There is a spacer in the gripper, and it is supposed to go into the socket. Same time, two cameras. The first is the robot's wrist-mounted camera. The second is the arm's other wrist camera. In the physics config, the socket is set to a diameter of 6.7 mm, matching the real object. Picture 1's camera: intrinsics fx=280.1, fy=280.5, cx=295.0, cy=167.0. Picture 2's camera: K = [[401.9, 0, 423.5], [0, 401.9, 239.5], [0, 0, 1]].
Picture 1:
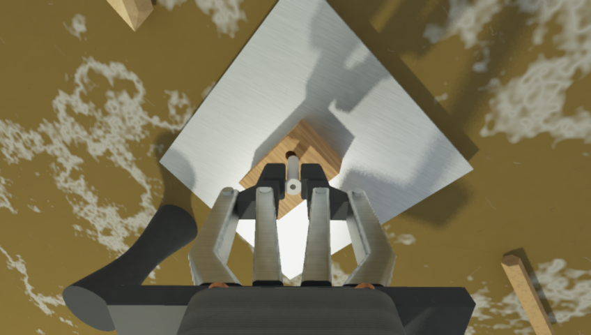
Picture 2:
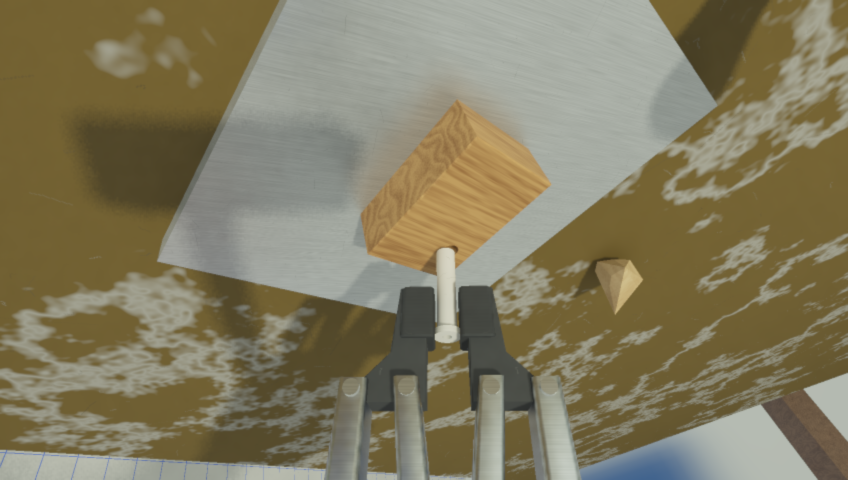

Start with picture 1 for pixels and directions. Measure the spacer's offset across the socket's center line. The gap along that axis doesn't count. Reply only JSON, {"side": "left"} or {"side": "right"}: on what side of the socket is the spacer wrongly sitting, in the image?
{"side": "right"}
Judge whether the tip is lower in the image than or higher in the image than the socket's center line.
lower
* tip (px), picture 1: (293, 160)
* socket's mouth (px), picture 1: (290, 156)
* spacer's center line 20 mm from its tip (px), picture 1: (293, 176)
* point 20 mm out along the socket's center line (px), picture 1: (280, 171)
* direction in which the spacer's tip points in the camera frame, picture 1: [0.00, -0.41, 0.91]
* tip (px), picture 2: (445, 253)
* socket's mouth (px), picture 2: (449, 251)
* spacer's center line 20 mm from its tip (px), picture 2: (446, 303)
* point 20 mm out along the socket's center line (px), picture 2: (465, 297)
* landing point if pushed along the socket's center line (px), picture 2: (444, 249)
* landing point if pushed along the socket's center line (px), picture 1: (294, 159)
